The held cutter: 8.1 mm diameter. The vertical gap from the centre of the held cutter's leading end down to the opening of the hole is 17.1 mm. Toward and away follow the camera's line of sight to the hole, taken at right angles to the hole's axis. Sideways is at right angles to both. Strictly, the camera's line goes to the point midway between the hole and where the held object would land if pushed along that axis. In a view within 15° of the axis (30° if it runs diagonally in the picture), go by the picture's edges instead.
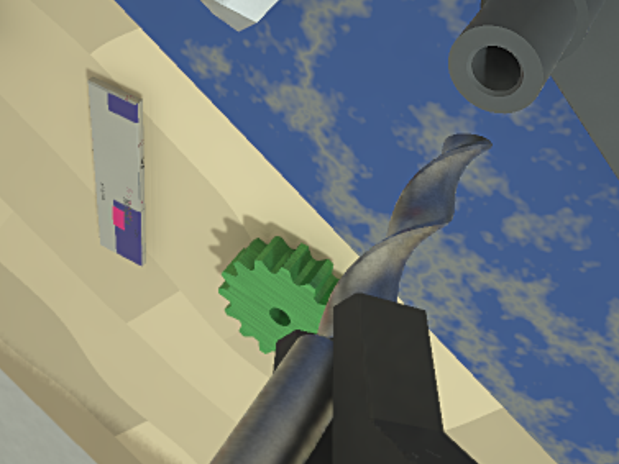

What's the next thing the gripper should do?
Shift the held cutter 3.0 mm left and 2.2 mm toward the camera. Then guide it straight in.
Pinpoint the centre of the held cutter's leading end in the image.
(467, 143)
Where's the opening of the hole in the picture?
(494, 70)
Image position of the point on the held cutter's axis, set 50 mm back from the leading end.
(312, 380)
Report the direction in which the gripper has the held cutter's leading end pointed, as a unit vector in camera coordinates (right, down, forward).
[0.45, -0.55, 0.71]
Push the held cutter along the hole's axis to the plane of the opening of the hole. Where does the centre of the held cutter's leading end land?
(503, 89)
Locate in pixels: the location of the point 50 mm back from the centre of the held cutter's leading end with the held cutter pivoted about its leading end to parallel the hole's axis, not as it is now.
(312, 380)
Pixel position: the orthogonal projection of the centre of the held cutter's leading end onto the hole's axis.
(458, 123)
